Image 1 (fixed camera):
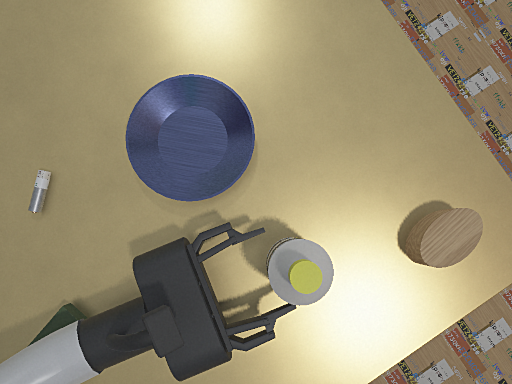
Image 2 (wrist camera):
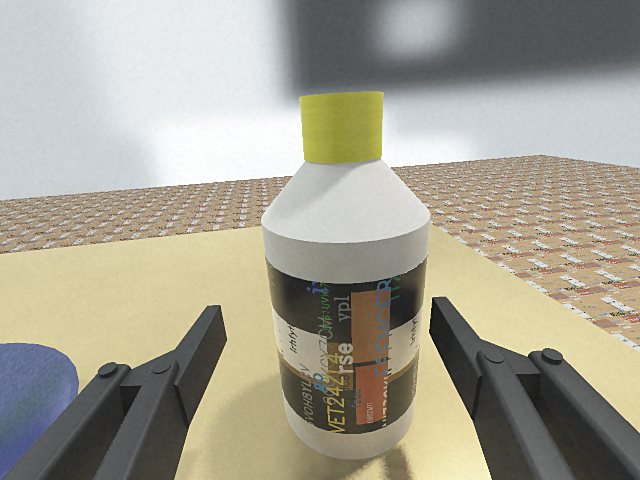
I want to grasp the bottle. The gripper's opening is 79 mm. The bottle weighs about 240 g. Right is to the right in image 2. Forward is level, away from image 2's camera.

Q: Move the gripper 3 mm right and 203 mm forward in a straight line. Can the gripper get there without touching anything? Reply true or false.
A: false
